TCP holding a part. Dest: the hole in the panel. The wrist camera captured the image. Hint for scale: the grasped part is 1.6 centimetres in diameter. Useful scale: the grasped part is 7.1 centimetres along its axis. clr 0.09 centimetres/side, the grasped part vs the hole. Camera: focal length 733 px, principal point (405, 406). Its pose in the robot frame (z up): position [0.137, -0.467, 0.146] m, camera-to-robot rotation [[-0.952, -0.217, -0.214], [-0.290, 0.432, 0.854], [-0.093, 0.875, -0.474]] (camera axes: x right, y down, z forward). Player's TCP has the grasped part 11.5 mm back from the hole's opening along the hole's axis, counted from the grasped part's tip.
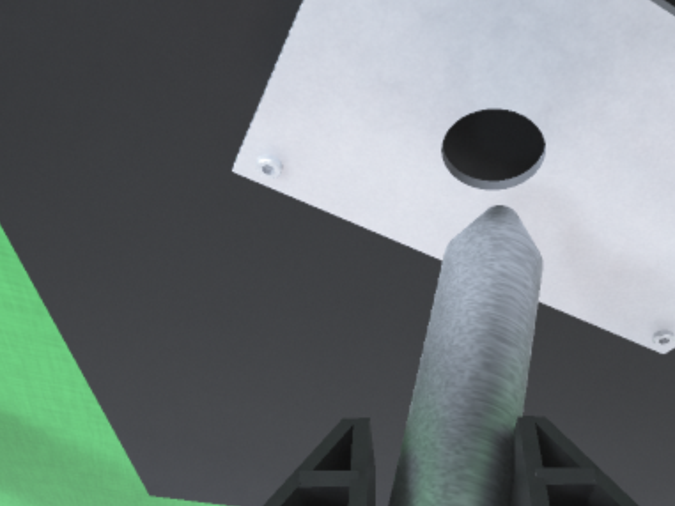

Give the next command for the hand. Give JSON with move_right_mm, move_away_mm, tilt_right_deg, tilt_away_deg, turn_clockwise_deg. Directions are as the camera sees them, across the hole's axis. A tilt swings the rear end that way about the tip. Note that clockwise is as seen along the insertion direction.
{"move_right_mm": -1.8, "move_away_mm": -3.6, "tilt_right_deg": 6, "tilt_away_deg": 0, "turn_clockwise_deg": 0}
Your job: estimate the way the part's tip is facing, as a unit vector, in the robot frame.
[-0.10, -0.03, -0.99]
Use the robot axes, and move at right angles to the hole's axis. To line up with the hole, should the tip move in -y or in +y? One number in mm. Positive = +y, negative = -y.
-2.7
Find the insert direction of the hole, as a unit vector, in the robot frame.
[0.00, 0.00, -1.00]
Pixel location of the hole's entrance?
(493, 152)
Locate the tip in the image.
(501, 218)
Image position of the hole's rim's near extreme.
(494, 108)
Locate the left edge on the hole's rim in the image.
(441, 151)
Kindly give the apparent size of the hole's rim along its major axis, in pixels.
104 px
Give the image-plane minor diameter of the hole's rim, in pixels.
81 px
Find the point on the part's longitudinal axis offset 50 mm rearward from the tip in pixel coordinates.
(451, 492)
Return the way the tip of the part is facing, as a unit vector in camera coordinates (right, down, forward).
[0.19, -0.86, 0.47]
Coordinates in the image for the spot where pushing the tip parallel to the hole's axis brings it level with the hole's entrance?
(503, 168)
